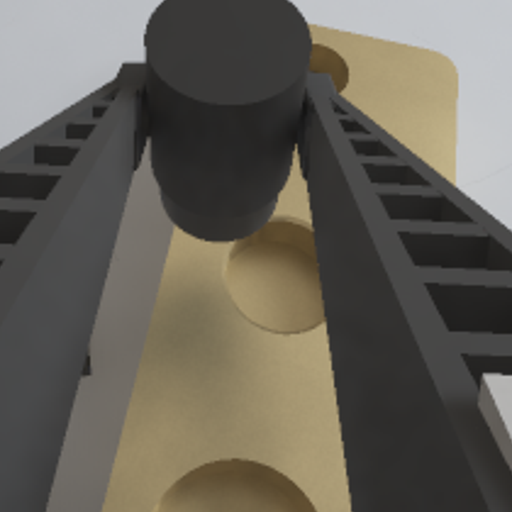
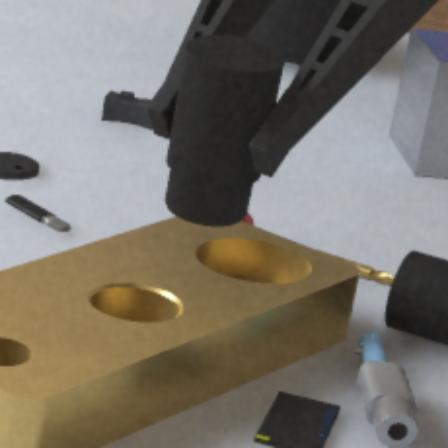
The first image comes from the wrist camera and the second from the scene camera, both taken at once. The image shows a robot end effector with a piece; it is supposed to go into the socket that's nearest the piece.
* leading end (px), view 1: [219, 191]
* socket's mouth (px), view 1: [283, 272]
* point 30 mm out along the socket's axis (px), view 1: [304, 216]
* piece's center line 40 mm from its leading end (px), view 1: [226, 66]
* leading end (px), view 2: [205, 208]
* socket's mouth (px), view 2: [135, 302]
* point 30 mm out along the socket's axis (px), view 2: [148, 210]
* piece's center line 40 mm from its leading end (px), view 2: [230, 78]
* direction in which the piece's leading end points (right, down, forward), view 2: [-0.10, 0.84, 0.53]
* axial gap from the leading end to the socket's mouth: 36.1 mm
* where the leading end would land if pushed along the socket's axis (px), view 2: [187, 322]
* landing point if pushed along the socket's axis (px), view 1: [205, 262]
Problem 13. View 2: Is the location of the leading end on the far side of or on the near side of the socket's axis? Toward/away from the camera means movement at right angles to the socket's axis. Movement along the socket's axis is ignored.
near side
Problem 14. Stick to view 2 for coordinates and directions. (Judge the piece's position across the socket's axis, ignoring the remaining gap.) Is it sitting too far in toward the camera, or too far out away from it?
Too far in toward the camera
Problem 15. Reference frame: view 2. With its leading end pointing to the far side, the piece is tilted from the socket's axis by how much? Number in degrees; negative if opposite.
5
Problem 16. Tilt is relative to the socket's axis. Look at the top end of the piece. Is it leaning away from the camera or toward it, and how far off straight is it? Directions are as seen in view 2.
Toward the camera, 5 degrees
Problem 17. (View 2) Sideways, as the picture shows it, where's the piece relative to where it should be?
Too far right
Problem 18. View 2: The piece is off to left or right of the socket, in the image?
Right
